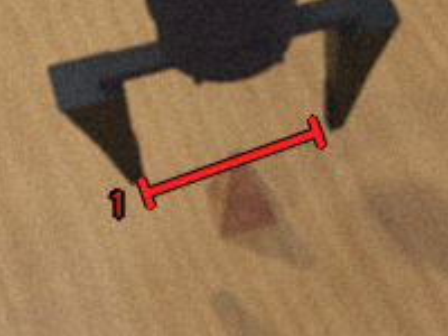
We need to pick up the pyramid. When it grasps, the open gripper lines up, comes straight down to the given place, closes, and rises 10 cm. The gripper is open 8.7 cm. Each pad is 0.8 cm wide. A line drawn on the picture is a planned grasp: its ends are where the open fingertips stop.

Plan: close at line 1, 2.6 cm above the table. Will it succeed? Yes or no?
Yes
